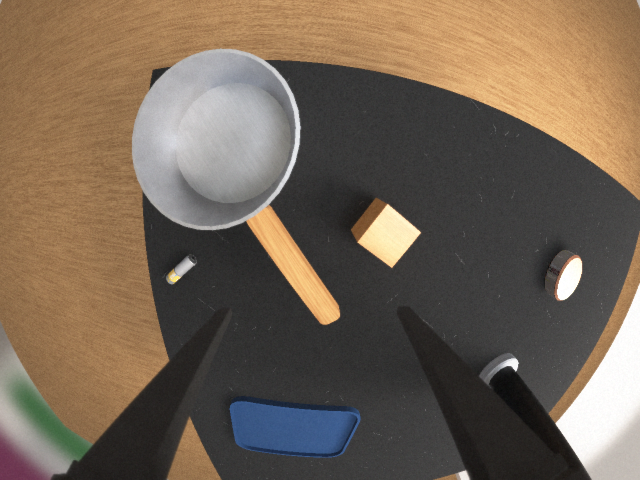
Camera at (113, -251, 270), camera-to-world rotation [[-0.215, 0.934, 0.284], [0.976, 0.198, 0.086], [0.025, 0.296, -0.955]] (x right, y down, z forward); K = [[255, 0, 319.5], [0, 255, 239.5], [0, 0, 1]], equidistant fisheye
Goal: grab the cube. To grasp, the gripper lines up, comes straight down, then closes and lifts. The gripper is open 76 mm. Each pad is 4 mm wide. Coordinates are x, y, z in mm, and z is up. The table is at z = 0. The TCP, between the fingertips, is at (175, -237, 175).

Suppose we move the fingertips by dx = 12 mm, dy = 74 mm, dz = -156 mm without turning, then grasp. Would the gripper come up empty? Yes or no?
Yes

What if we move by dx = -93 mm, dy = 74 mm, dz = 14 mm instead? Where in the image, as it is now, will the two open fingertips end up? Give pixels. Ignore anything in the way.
(465, 140) and (575, 168)

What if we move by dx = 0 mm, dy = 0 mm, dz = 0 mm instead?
(231, 311) and (397, 310)
